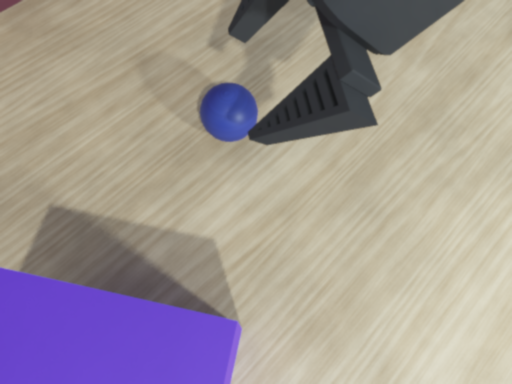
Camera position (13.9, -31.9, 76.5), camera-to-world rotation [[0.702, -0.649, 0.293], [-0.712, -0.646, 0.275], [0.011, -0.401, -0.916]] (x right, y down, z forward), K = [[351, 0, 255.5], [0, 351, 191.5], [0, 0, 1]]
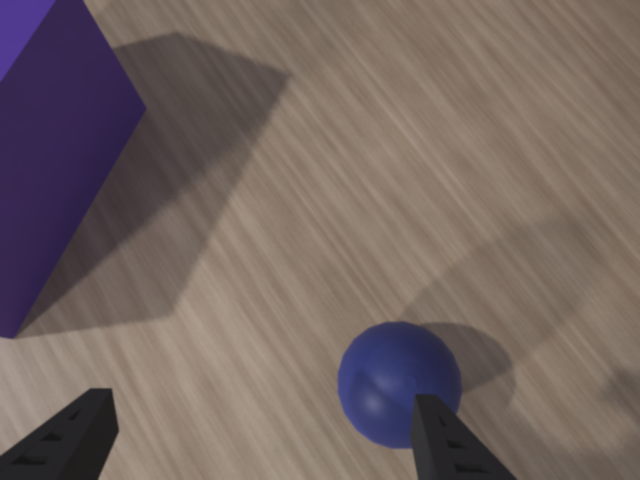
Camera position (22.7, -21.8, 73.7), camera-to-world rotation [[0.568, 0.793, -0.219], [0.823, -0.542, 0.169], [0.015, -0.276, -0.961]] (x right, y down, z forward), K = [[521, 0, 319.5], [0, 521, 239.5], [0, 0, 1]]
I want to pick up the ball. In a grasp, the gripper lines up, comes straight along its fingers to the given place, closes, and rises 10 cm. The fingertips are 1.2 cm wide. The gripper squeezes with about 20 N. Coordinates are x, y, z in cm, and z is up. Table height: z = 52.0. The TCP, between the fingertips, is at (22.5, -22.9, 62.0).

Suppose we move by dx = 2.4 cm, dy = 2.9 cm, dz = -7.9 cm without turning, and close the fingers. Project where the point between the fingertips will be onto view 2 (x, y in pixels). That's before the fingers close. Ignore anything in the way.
(388, 412)

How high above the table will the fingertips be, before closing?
2.1 cm

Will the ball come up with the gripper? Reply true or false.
true

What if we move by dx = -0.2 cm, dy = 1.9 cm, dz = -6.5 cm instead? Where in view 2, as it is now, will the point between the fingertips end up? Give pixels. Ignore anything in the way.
(325, 365)
